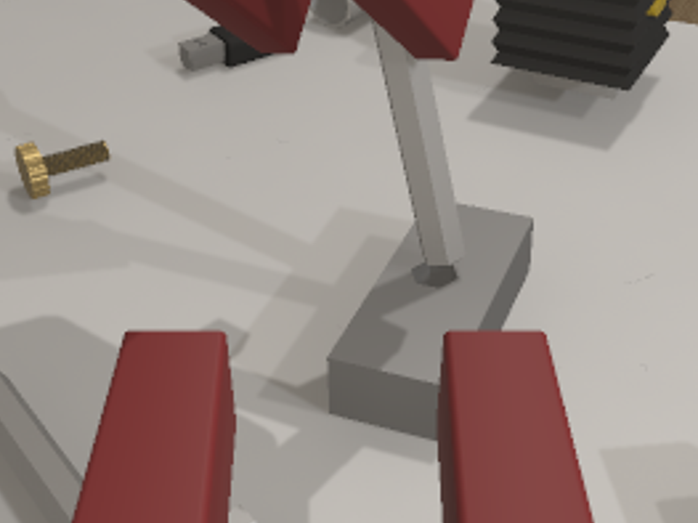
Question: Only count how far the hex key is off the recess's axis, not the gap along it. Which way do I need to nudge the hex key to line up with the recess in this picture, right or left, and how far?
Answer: Left, 2 mm

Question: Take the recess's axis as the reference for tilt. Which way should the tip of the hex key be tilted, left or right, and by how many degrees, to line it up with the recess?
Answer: Left, 11.3 degrees

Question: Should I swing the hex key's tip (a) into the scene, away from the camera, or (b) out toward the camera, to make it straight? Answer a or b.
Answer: a

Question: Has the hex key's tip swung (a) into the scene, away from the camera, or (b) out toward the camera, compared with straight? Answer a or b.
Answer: b

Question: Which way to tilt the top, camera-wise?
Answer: Toward the camera.
